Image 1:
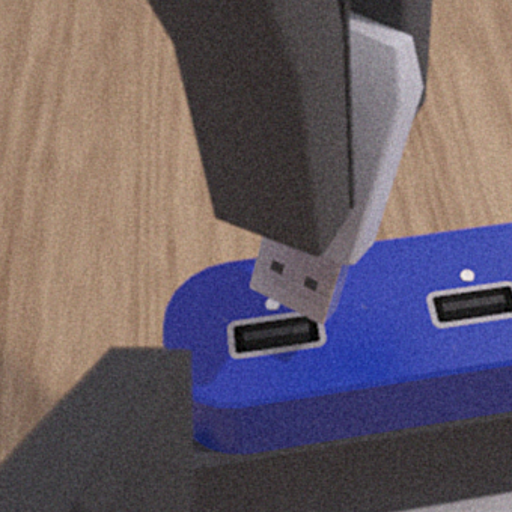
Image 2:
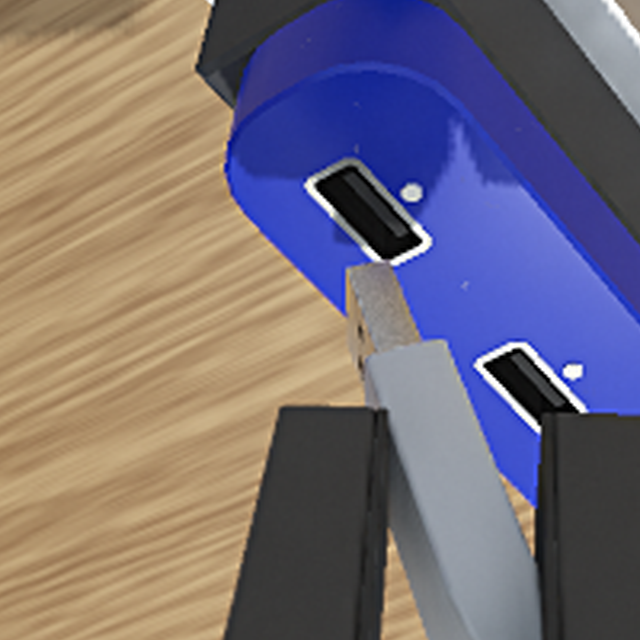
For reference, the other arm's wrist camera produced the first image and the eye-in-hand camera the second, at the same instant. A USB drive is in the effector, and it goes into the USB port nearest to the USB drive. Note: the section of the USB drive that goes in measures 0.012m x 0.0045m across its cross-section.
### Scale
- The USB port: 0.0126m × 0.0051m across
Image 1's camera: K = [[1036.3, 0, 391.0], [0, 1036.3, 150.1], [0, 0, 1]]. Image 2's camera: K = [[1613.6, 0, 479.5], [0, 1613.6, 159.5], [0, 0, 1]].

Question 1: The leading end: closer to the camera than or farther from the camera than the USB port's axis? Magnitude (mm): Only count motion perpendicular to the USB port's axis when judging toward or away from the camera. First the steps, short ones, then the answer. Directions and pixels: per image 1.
Image 1: leading end at (292, 299), USB port at (276, 333)
Image 2: leading end at (367, 301), USB port at (369, 213)
Let g be the gap along the axis, d the offset away from image 1's camera, and s the offset to the right in image 1
s ≈ 2.9 mm
In image 1 it looks 4.4 mm out along the axis: 0.58 g + 0.81 d - 0.01 s = 4.4
In image 2 it looks 8.6 mm out along the axis: 0.64 g - 0.5 d + 0.58 s = 8.6
Solving: g = 9.7 mm, d = -1.5 mm
Answer: closer, 1.5 mm
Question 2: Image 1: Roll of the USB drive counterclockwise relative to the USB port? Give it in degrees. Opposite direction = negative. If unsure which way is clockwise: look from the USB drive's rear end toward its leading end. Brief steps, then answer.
Across its leading end, its midline runs from (256, 280) to (329, 318)
Matched to the USB port, that would run from (250, 296) to (333, 302)
So it's rolled about 36° clockwise
Answer: -36
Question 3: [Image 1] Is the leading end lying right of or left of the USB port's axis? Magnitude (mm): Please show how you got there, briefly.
Leading end at (292, 299), USB port at (276, 333)
Gap along the axis ≈ 9.7 mm
Pushed straight in, it lands at (296, 339)
Its miss has a component of 19.6 px right
Scale that way ≈ 6.8 px/mm
Offset = 19.6 / 6.8 = 2.9 mm
Answer: right, 2.9 mm
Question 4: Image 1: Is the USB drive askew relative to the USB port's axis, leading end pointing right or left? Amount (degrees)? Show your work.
Leading end at (292, 299)
30 mm back along its center line: (343, 118)
If it were straight, that would be at (277, 148)
The difference has a component of 71.0 px right
At about 8.08 px/mm, that's 71.0 / 8.08 = 8.8 mm
Its rear end leans asin(8.8 / 30) = 17° that way, so its leading end points left
Answer: left, 17°
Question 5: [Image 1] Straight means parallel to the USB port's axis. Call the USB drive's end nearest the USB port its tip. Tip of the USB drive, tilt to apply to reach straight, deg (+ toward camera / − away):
-12°
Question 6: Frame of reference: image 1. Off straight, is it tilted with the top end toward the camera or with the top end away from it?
Top away
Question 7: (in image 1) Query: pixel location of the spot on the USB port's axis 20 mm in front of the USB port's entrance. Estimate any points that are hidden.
(265, 247)
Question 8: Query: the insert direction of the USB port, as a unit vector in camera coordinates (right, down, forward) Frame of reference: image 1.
[-0.01, 0.71, 0.71]
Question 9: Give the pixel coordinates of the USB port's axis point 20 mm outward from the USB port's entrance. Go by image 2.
(354, 351)
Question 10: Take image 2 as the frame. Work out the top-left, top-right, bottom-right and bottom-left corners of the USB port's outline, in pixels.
(311, 184), (351, 162), (425, 242), (385, 263)
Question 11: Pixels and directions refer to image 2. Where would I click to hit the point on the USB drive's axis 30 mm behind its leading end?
(462, 557)
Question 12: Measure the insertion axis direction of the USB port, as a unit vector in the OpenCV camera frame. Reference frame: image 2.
[0.01, -0.61, 0.79]
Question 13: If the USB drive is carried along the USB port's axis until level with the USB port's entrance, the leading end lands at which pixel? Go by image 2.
(374, 237)
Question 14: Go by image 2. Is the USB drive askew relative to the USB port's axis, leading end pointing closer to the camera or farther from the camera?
closer
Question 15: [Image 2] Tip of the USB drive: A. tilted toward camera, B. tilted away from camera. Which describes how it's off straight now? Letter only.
A
